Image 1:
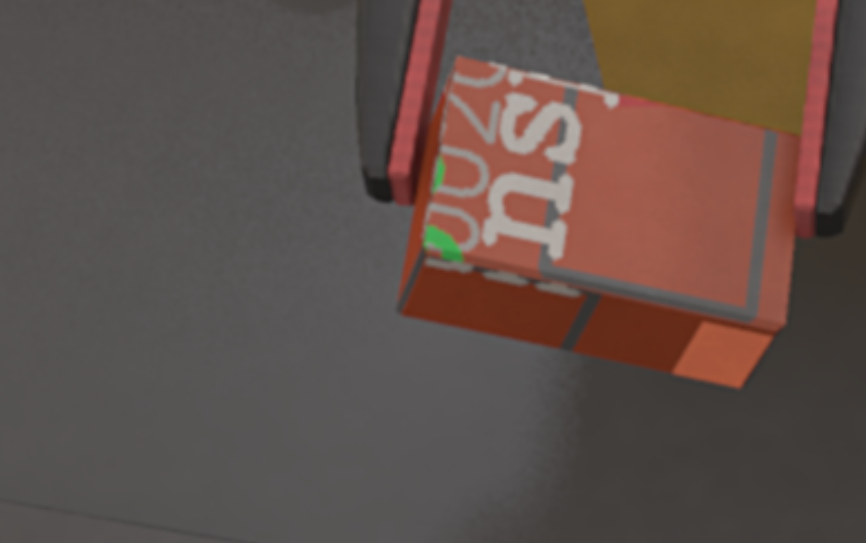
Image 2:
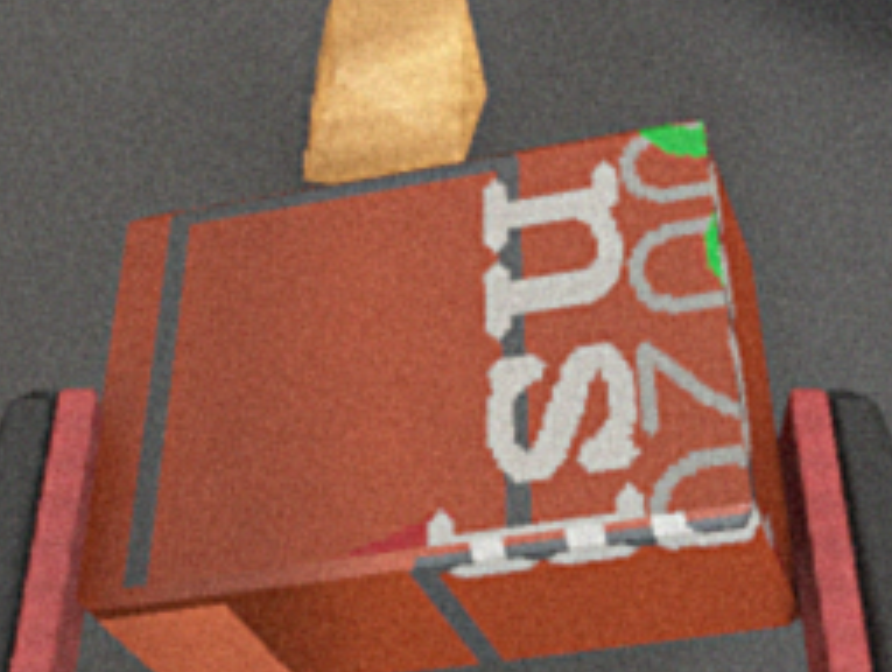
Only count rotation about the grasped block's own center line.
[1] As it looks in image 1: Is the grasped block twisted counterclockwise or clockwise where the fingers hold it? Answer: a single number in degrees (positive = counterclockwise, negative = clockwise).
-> -17

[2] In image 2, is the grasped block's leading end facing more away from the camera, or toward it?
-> away

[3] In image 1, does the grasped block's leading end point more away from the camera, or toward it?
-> toward
